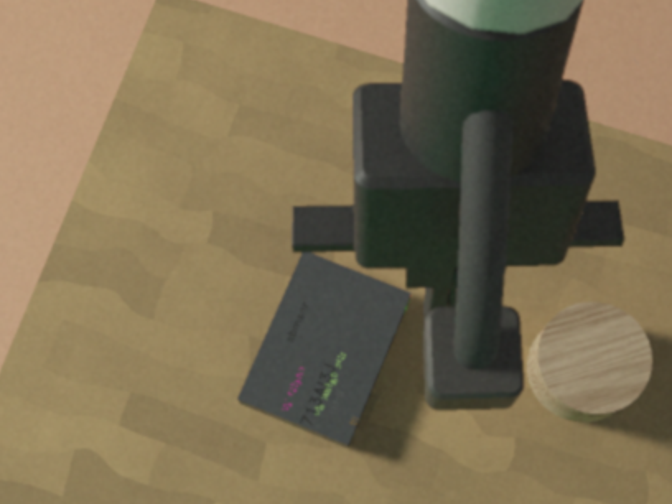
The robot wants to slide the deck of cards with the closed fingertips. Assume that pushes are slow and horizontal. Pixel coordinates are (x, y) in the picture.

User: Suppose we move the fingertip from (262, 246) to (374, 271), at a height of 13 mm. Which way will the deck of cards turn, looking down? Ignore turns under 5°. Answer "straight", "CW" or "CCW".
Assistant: CW

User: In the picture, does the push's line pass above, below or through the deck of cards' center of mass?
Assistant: Above it

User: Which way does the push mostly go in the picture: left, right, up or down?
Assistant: right
